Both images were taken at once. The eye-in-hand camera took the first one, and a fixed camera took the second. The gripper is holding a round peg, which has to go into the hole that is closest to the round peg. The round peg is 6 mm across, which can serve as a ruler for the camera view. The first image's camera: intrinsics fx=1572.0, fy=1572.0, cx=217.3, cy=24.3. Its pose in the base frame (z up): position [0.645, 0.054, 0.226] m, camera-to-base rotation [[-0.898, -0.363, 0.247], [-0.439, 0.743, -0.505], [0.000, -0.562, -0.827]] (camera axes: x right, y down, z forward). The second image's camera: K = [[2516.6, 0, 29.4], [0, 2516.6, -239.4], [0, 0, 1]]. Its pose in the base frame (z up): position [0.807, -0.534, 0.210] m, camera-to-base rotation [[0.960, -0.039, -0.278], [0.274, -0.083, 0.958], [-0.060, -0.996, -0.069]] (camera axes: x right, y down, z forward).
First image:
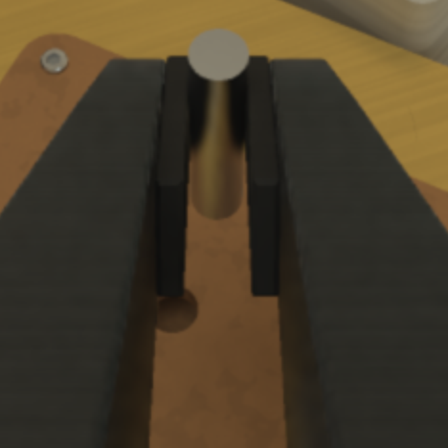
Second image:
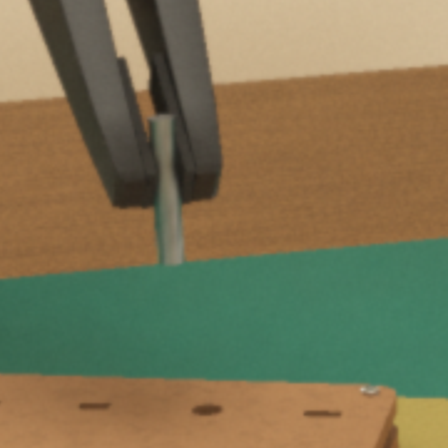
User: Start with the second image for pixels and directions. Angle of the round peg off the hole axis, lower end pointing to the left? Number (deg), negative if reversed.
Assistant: -1
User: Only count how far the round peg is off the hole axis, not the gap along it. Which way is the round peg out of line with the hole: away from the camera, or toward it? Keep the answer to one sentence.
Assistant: It is out of line toward the camera.
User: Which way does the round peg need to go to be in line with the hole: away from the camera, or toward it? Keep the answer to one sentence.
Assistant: It needs to go away from the camera.
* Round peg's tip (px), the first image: [216, 196]
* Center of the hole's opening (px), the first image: [172, 308]
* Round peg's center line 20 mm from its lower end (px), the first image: [217, 109]
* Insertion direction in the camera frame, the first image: [0.00, 0.56, 0.83]
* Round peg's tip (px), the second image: [171, 261]
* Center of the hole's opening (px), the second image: [207, 410]
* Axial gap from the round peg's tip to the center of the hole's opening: 3.27 cm
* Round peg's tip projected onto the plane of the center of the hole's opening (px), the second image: [179, 412]
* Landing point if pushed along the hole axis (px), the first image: [216, 313]
